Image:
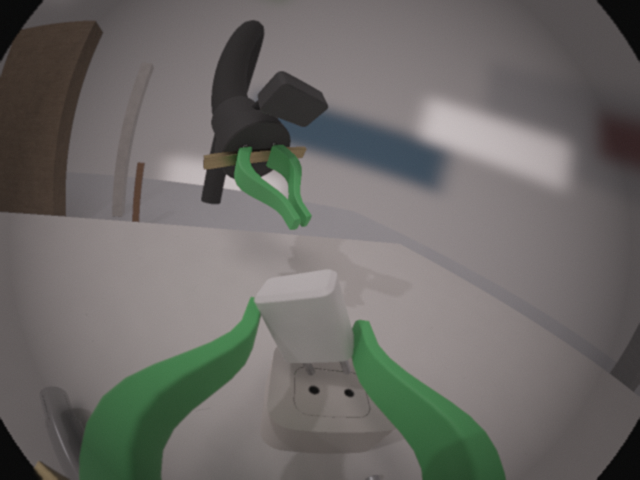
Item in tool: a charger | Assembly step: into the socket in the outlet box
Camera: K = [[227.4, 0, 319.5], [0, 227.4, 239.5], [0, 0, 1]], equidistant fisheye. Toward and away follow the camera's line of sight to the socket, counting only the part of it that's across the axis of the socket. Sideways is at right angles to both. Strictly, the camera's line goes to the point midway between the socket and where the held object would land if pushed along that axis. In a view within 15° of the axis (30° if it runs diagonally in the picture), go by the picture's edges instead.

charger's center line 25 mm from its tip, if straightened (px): [345, 338]
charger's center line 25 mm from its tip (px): [315, 340]

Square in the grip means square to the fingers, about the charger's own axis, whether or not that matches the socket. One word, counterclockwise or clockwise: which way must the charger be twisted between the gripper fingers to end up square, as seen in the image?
counterclockwise

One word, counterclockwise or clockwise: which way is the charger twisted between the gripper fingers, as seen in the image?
clockwise
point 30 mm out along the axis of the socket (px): [353, 354]
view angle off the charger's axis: 40°

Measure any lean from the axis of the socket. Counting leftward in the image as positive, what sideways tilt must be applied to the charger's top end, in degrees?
-28°

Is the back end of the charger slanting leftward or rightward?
It slants leftward.

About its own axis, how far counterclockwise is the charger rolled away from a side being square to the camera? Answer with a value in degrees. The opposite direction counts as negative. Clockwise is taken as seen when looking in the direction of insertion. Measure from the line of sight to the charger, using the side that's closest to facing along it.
-26
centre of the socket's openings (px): [332, 391]
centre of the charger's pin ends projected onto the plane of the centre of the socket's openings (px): [324, 381]
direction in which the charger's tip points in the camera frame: [0.26, 0.92, 0.31]
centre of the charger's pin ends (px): [329, 372]

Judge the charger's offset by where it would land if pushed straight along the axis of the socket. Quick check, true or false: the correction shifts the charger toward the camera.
True

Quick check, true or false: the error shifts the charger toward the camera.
False
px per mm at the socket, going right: 1.9

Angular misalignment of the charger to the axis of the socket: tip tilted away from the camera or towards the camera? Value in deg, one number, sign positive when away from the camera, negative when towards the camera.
15

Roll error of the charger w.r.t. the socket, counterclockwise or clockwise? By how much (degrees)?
14° clockwise

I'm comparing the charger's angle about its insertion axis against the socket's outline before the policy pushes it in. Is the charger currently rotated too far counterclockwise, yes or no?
No.
